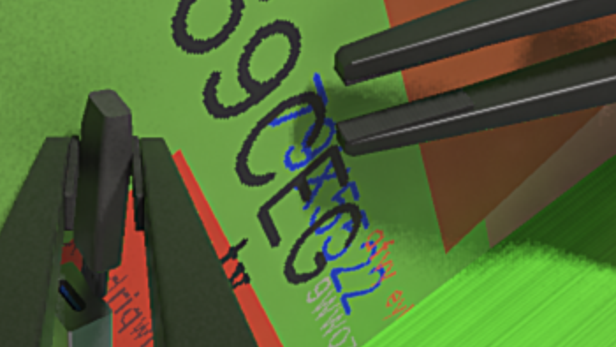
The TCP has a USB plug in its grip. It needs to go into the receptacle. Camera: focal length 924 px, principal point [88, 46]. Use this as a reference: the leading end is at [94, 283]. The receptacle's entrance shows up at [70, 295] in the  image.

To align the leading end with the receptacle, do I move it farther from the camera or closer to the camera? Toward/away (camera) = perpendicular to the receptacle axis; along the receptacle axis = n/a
Closer
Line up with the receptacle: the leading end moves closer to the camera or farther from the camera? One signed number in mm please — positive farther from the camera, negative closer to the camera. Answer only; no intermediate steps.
-2.5
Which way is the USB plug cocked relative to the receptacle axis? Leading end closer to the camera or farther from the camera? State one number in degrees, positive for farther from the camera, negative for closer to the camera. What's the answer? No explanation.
-2
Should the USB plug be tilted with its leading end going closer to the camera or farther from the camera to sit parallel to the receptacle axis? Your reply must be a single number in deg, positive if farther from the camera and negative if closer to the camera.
2
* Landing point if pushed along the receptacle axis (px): [94, 284]
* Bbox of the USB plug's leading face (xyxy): [81, 268, 107, 298]
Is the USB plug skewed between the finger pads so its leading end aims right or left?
Left
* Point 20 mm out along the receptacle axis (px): [67, 207]
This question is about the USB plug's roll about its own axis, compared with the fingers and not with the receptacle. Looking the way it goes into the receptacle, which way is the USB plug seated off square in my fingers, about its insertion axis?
Counterclockwise
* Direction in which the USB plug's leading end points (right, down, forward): [-0.06, 0.88, 0.46]
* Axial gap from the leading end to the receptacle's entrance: 0.3 mm
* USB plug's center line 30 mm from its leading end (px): [106, 144]
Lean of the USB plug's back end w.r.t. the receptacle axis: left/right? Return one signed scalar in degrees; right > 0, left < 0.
4
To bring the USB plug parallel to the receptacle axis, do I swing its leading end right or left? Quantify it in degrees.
Right, 4°
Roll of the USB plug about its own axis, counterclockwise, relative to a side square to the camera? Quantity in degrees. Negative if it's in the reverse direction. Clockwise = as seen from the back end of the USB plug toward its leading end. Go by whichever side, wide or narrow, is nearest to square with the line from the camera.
27
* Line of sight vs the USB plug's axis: 48°
